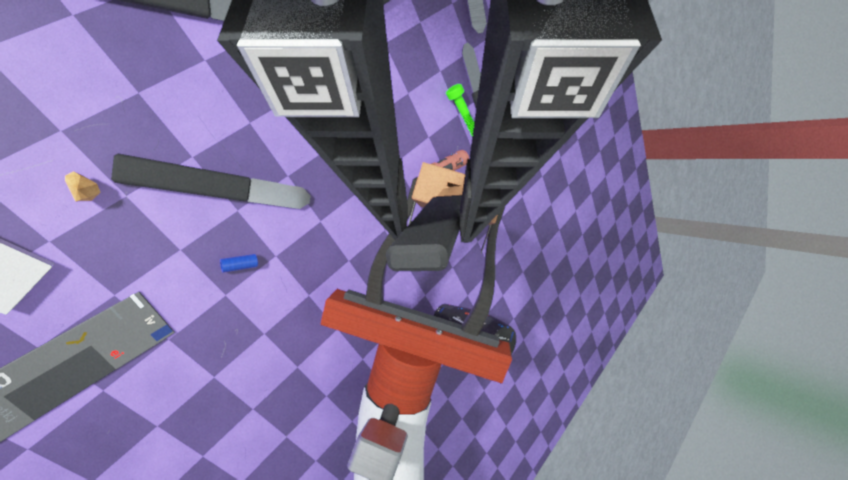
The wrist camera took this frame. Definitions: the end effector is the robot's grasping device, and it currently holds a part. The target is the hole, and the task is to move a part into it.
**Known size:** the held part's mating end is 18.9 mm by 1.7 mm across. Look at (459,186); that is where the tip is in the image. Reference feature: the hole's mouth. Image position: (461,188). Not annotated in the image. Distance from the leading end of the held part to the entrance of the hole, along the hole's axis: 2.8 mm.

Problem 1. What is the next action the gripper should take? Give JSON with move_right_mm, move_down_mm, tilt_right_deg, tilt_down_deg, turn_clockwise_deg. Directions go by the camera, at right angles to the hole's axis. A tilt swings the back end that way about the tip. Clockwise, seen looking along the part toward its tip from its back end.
{"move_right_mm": 1.8, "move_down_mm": 0.6, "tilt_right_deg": 7, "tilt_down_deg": -17, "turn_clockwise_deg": 21}
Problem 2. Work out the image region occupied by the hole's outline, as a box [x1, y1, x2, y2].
[446, 181, 477, 194]
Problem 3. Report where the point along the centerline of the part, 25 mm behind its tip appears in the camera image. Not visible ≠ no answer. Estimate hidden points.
(454,194)
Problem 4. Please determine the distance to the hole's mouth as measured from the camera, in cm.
24.9 cm
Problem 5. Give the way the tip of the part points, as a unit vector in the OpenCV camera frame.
[0.19, -0.30, 0.93]
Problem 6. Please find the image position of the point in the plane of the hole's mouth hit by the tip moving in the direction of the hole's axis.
(458,187)
